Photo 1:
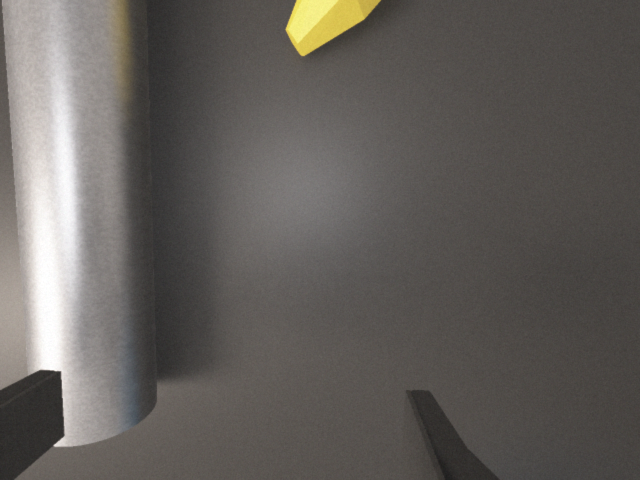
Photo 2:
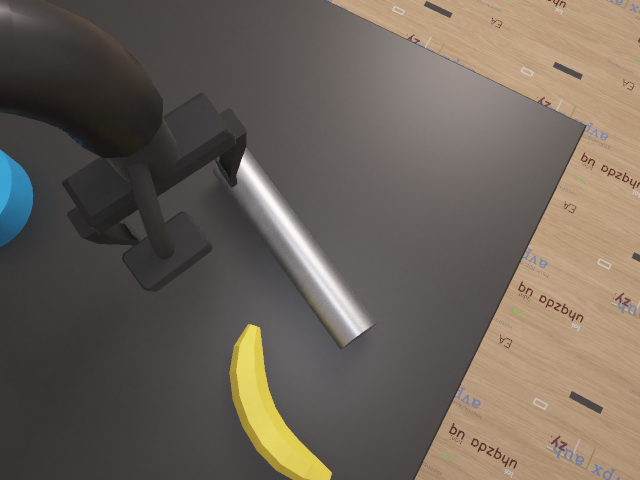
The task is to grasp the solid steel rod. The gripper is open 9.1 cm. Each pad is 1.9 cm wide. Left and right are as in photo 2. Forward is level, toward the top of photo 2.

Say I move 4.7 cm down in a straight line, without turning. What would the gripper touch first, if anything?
The solid steel rod
